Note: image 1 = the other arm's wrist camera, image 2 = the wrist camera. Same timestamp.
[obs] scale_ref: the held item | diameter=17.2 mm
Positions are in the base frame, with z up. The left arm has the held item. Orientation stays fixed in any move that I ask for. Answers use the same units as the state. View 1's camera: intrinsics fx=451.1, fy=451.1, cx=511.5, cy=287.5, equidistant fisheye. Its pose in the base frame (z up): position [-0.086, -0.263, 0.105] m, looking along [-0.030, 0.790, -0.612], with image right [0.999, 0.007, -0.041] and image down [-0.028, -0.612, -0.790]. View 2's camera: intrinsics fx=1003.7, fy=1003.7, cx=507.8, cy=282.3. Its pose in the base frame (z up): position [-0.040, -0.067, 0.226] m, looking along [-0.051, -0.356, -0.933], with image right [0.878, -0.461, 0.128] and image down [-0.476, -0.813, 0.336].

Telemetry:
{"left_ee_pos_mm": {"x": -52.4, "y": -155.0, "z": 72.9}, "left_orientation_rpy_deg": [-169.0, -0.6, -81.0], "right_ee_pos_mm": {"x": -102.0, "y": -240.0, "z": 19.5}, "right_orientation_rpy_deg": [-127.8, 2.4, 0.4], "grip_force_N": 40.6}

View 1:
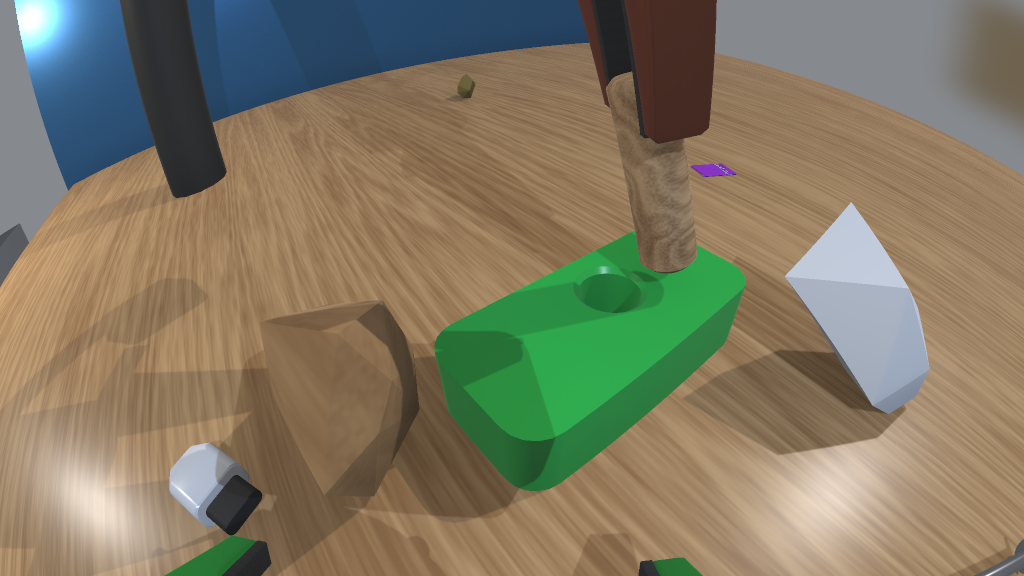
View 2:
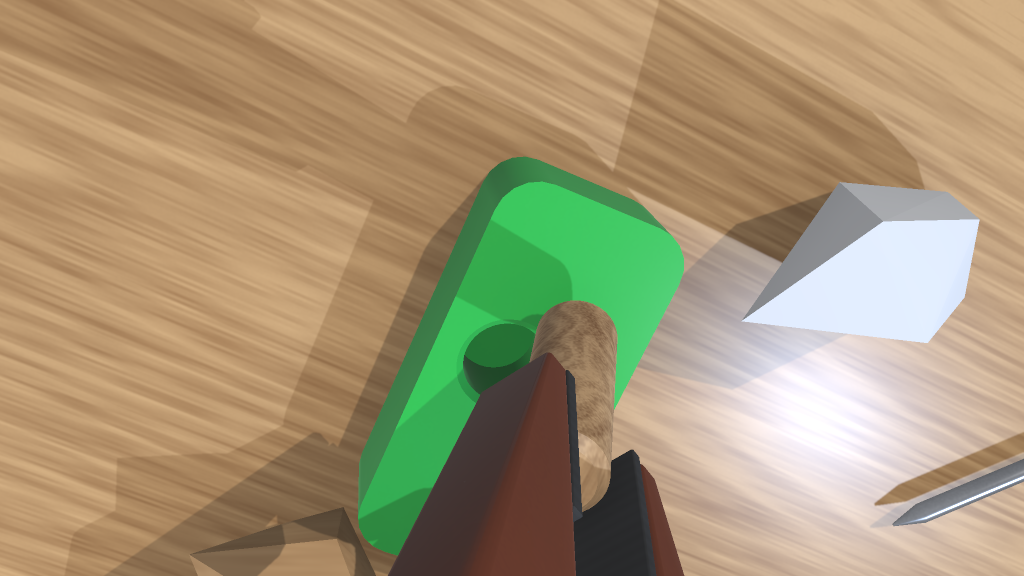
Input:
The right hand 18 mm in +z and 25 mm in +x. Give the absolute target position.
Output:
{"x": -77.0, "y": -240.0, "z": 37.5}
